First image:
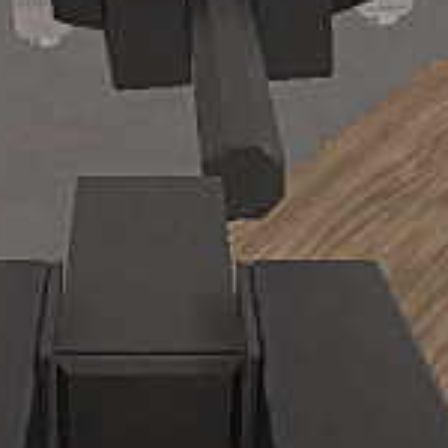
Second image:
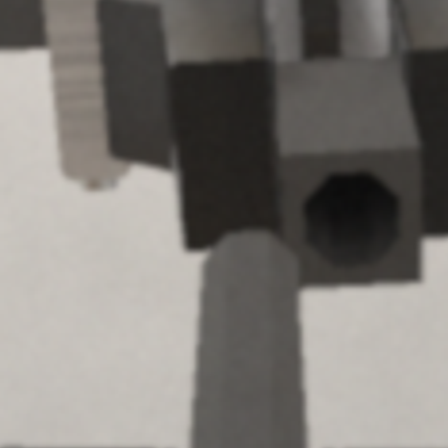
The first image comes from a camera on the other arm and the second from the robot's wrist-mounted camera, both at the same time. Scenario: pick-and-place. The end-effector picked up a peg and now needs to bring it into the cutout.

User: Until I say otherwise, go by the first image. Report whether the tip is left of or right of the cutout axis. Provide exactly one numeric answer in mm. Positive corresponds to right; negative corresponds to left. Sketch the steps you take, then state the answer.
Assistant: Tip at [244, 182], cutout at [149, 244]
Gap along the axis ≈ 15.9 mm
Pushed straight in, it lands at [253, 242]
Its miss has a component of 104.0 px right
Scale that way ≈ 12.04 px/mm
Offset = 104.0 / 12.04 = 8.6 mm
So: 8.6
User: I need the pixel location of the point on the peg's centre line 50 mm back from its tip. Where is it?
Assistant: [224, 46]
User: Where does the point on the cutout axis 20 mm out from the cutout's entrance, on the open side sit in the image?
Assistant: [149, 170]
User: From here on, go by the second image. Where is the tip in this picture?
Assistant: [250, 277]
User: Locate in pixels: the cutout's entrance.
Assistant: [352, 219]
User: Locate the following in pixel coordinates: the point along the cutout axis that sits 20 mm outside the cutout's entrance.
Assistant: [362, 288]
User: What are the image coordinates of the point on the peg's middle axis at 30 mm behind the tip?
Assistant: [250, 405]
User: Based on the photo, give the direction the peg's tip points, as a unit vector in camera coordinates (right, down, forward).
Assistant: [-0.02, -0.44, 0.90]
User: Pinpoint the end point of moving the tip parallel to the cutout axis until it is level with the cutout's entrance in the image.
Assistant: [250, 223]
